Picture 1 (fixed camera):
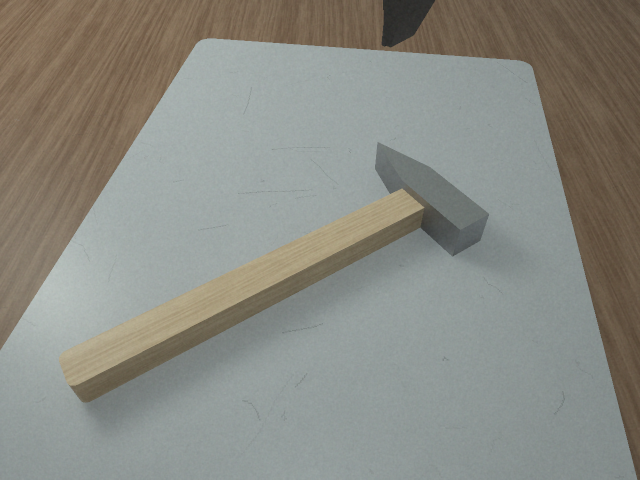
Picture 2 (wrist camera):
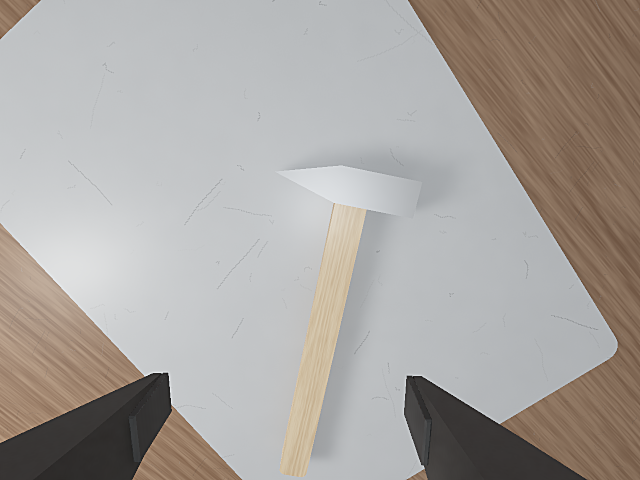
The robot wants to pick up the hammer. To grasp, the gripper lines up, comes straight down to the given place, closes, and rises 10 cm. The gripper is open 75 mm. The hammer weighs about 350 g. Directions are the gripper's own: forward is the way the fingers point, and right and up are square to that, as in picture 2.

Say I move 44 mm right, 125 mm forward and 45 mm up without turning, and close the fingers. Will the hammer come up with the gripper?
Yes.
